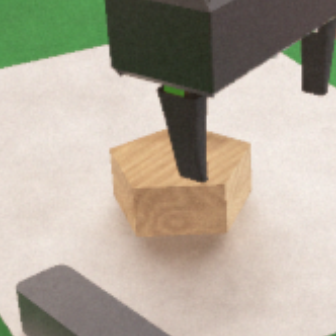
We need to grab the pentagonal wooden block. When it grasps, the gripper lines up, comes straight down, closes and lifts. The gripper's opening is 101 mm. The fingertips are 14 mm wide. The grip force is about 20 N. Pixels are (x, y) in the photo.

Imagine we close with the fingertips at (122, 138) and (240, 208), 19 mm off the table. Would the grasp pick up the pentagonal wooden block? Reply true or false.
true
